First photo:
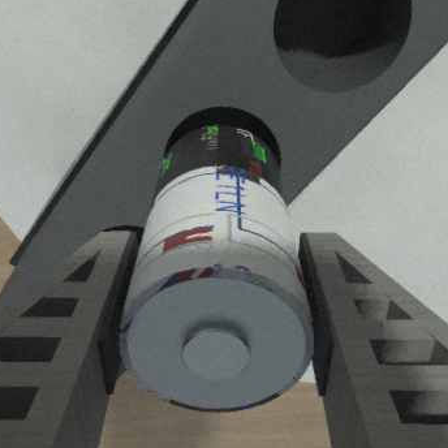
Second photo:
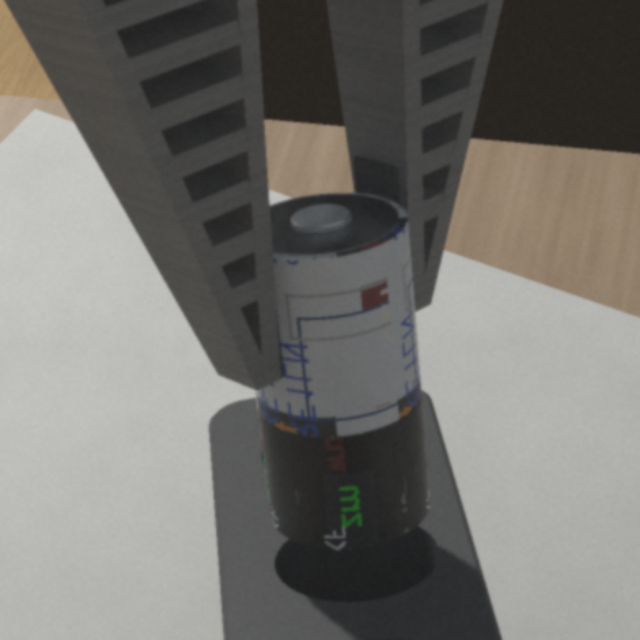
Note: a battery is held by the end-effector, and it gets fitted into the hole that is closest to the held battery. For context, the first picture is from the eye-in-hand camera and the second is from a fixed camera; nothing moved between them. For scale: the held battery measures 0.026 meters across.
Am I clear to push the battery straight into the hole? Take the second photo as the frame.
Yes. It's lined up and straight, so slide it straight in.
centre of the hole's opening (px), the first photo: [222, 164]
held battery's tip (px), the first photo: [220, 182]
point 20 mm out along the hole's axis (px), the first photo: [222, 205]
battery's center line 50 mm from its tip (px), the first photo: [216, 349]
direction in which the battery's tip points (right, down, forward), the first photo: [0.02, -0.53, 0.85]
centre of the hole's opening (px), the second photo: [356, 557]
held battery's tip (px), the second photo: [350, 509]
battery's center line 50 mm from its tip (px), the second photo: [321, 223]
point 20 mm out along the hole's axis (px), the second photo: [346, 450]
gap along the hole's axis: 9 mm
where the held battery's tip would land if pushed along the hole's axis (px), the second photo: [355, 558]
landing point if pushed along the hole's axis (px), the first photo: [220, 165]
